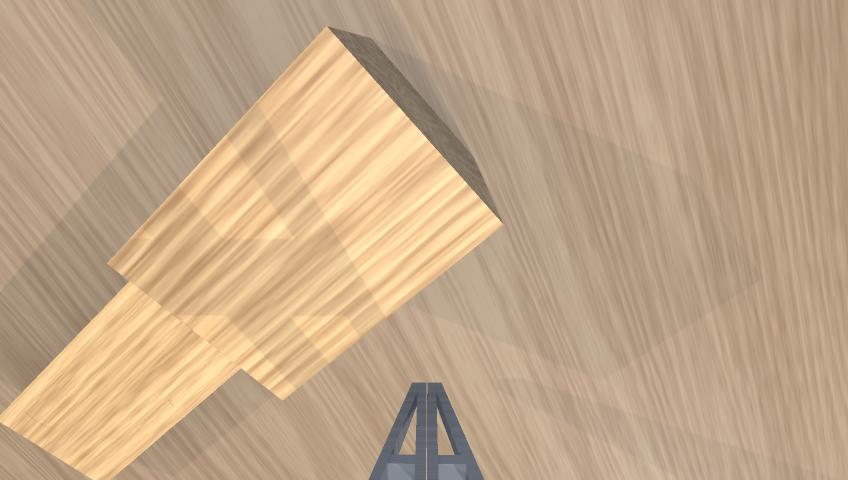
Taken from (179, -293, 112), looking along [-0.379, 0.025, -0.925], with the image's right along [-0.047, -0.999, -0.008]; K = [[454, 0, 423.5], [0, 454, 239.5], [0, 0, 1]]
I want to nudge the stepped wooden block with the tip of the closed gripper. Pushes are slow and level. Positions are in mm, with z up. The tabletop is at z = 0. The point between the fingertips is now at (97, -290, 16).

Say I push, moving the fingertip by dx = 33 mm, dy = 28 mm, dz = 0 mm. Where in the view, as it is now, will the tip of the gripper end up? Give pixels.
(305, 282)

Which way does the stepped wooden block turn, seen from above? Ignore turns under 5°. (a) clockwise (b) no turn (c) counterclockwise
b
